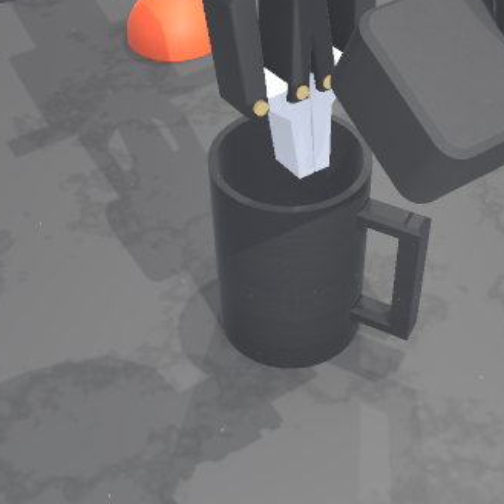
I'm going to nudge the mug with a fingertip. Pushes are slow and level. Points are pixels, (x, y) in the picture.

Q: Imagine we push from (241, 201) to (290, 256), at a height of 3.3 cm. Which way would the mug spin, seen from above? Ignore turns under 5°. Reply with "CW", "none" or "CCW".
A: none
